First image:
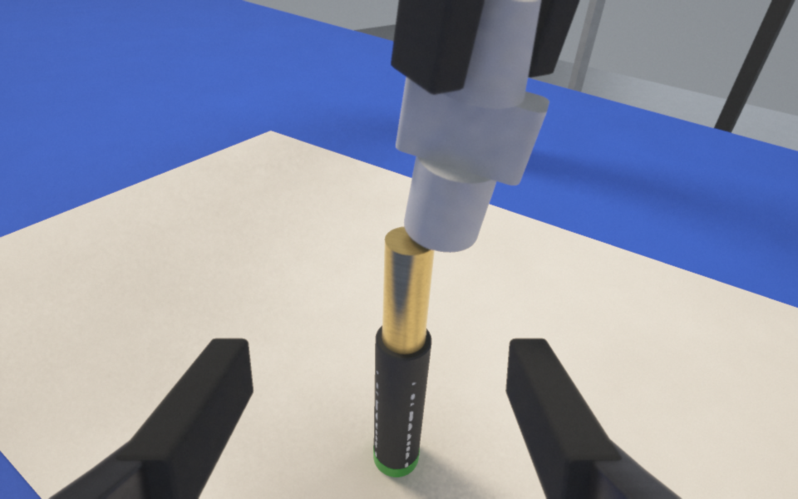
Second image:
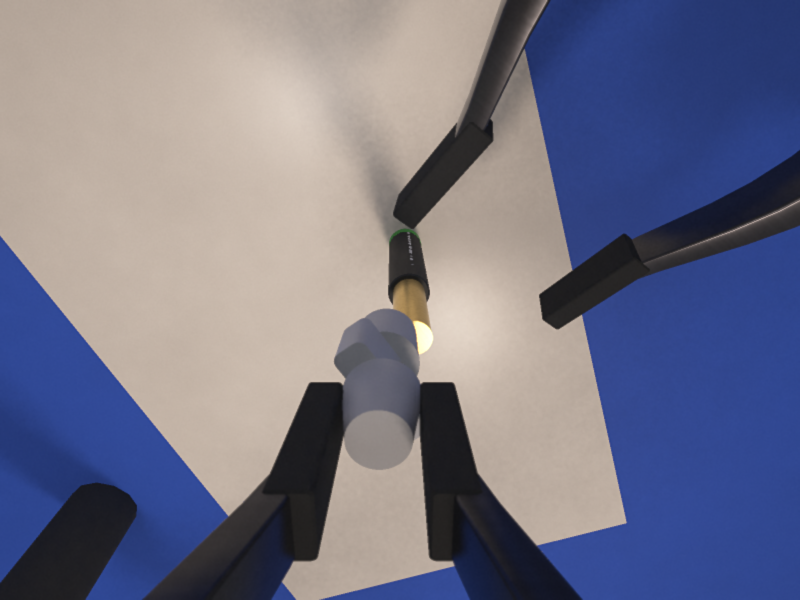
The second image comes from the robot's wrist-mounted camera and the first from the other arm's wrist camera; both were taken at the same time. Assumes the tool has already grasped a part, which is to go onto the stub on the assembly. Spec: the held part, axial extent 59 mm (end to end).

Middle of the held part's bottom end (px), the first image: (440,227)
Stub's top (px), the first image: (410,240)
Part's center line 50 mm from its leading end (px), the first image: (490,40)
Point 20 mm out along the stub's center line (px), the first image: (414,173)
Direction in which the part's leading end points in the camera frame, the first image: [-0.14, 0.73, 0.67]
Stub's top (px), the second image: (412,338)
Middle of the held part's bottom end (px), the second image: (386,336)
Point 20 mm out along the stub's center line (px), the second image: (415,371)
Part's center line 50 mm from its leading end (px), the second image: (380,416)
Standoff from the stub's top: 2 mm
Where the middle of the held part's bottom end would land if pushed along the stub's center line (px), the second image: (387,333)
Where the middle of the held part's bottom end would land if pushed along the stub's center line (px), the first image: (440,233)

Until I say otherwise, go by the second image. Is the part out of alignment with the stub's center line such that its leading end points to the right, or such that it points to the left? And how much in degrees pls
Right, 1 degree

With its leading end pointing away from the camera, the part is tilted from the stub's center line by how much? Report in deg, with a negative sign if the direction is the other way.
9

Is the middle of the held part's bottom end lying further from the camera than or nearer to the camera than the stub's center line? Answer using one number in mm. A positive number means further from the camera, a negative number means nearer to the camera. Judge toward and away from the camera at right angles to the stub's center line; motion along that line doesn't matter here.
-2

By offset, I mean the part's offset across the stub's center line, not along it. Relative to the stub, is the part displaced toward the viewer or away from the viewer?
Toward the viewer

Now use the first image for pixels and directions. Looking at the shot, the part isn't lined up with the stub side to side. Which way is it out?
Right
